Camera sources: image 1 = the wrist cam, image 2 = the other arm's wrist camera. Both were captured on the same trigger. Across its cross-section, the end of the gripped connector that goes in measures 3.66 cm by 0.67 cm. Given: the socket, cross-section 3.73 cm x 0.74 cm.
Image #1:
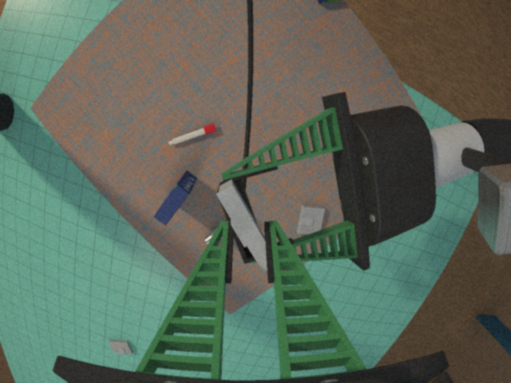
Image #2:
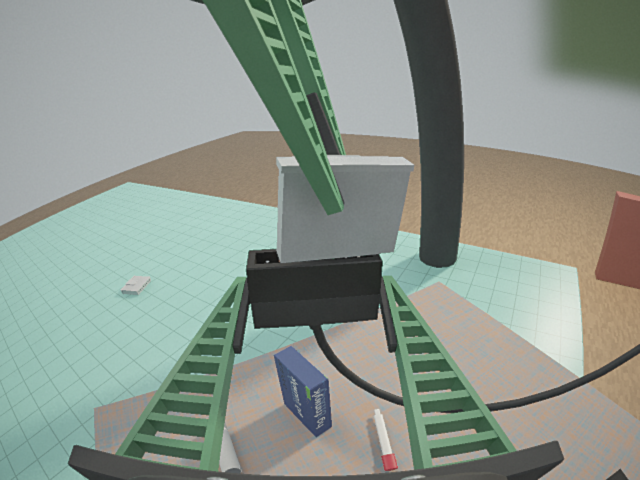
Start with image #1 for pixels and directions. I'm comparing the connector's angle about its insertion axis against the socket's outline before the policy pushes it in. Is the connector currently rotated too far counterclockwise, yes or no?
Yes.
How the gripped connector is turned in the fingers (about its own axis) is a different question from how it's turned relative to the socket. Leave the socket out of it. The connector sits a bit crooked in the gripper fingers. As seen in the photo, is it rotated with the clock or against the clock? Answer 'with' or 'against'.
against
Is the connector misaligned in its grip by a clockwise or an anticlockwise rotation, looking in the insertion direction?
Anticlockwise
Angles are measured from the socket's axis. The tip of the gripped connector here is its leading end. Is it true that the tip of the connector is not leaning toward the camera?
Yes
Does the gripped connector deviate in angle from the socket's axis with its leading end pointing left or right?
left
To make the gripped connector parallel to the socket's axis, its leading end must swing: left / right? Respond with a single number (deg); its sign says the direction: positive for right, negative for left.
+3
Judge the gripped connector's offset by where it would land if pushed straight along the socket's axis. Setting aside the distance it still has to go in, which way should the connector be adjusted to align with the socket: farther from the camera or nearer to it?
Farther
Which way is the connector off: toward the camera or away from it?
Toward the camera, 8 mm.
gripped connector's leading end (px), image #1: (243, 214)
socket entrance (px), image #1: (242, 226)
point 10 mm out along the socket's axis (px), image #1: (242, 234)
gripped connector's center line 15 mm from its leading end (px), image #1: (245, 221)
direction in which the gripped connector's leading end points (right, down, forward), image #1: [-0.09, -0.14, 0.99]
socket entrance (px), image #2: (313, 254)
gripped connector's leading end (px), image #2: (336, 252)
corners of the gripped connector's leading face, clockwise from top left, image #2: (276, 251), (385, 242), (393, 252), (280, 263)
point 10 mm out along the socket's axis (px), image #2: (312, 226)
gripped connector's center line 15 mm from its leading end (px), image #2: (342, 208)
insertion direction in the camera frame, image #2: [0.02, 0.89, 0.45]
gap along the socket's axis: 2 mm
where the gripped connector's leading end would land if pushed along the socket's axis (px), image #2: (336, 258)
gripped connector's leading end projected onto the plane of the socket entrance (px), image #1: (243, 212)
